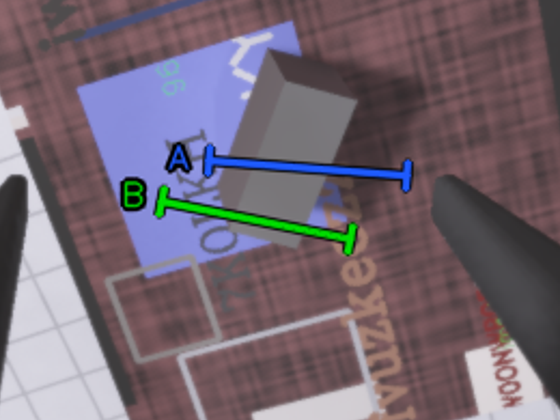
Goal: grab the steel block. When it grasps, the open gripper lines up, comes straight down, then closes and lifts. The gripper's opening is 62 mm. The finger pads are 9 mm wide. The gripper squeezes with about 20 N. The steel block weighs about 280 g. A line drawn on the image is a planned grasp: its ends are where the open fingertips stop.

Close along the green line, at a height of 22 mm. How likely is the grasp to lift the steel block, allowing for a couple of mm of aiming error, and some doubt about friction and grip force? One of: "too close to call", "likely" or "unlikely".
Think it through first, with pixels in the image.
Open fingertips: [161, 201] and [350, 239]
Way in: clear.
The fingers overlap it by 9 mm from their tips.
Width at the pads: 22 mm
Once gripped, the pads press on it head-on.
Weight: about 280 g
Center of mass: [281, 146], 24 mm horizontally from the middle of where it's gripped
The pads can hold that.
Answer: likely
